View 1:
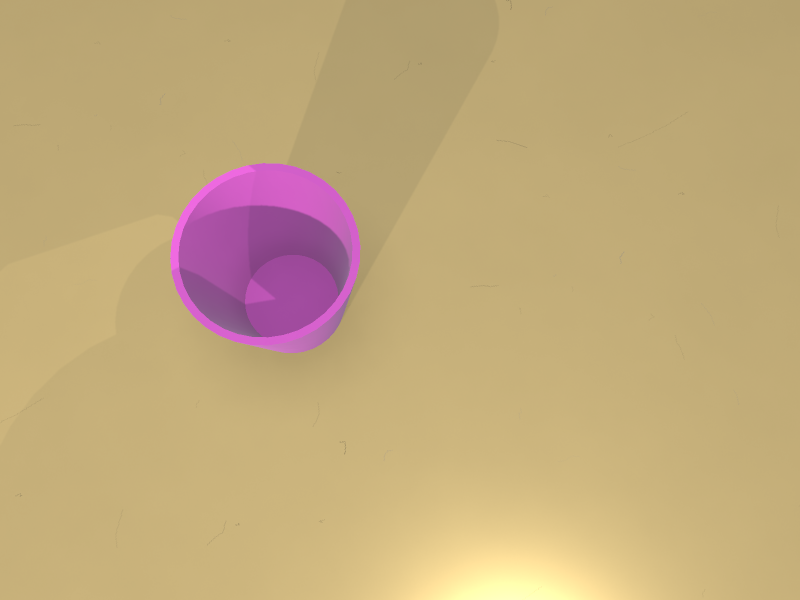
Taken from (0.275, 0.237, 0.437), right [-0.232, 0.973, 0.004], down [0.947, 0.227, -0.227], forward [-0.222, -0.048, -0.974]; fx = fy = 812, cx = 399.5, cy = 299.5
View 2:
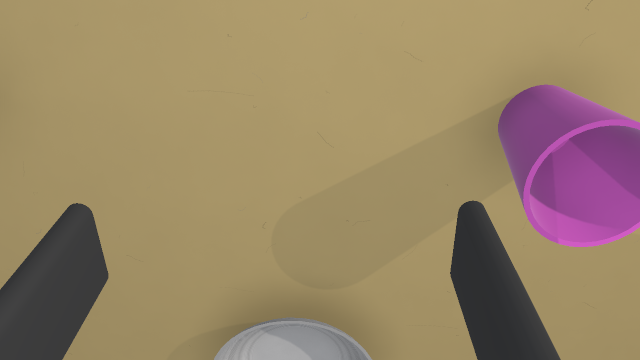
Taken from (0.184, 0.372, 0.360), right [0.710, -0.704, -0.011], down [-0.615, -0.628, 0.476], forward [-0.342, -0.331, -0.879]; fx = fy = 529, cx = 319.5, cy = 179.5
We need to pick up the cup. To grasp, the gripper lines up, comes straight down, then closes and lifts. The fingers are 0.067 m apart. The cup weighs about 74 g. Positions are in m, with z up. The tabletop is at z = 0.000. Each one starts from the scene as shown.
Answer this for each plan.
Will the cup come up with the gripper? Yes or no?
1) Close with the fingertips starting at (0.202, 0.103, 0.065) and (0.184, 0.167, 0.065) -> Yes
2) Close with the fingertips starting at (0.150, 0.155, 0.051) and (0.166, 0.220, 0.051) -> No
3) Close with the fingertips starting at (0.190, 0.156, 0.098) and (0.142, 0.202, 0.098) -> No
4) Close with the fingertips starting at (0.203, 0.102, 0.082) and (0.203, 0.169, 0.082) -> Yes
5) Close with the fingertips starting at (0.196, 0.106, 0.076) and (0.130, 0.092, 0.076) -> No
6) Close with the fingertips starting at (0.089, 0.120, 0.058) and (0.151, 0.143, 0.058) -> No
